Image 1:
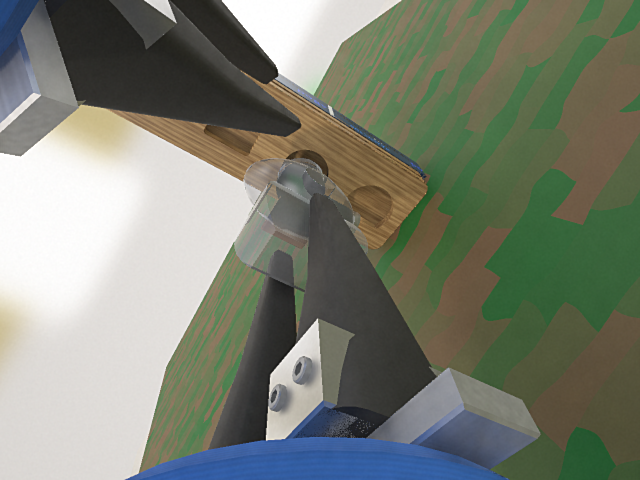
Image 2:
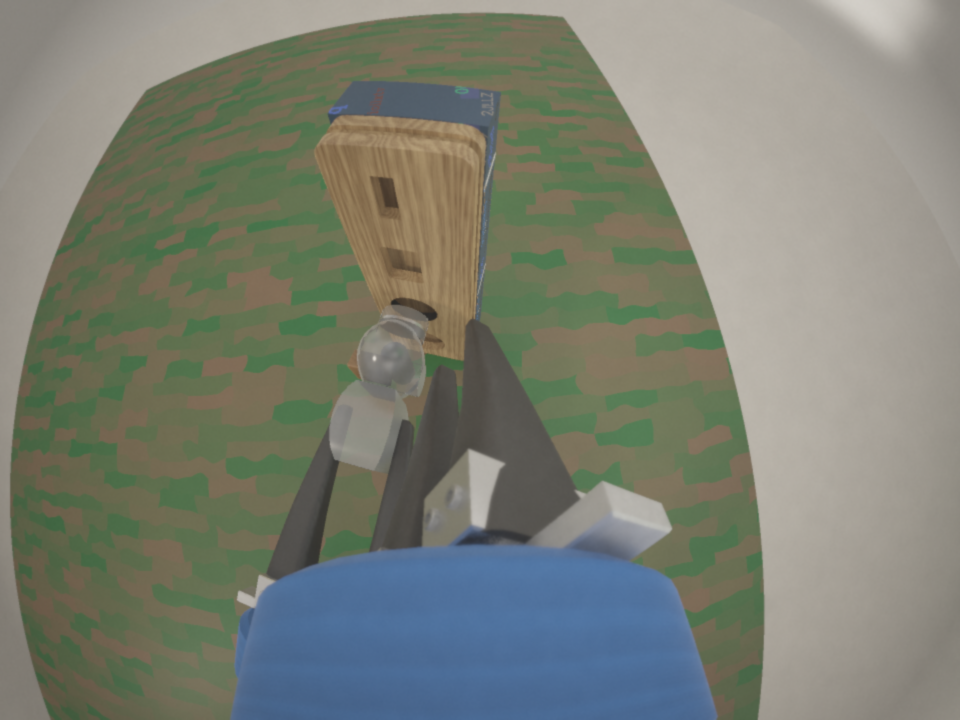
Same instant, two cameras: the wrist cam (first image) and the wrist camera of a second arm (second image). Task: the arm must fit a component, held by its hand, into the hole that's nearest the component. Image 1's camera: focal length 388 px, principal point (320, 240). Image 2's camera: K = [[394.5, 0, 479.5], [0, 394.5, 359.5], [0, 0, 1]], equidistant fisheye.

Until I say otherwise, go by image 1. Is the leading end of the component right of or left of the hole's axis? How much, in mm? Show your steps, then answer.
Leading end at (300, 179), hole at (304, 172)
Gap along the axis ≈ 4.7 mm
Pushed straight in, it lands at (300, 176)
Its miss has a component of 4.4 px left
Scale that way ≈ 1.86 px/mm
Offset = 4.4 / 1.86 = 2.4 mm
Answer: Left, 2.4 mm

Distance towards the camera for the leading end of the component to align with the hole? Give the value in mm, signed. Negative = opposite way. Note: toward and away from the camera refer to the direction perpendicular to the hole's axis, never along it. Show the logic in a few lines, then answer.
Image 1: leading end at (300, 179), hole at (304, 172)
Image 2: leading end at (406, 316), hole at (413, 309)
Let g be the gap along the axis, d the offset away from image 1's camera, and s the offset to the right in image 1
s ≈ -2.4 mm
In image 1 it looks 3.5 mm out along the axis: 0.39 g + 0.92 d + 0.01 s = 3.5
In image 2 it looks 4.2 mm out along the axis: 0.92 g + 0.29 d + 0.27 s = 4.2
Solving: g = 4.7 mm, d = 1.8 mm
Answer: +1.8
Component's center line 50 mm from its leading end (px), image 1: (301, 227)
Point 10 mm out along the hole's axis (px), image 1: (305, 180)
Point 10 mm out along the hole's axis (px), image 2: (408, 327)
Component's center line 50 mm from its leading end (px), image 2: (378, 409)
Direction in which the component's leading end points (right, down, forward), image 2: [0.21, -0.92, 0.32]
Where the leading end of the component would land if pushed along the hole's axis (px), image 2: (408, 308)
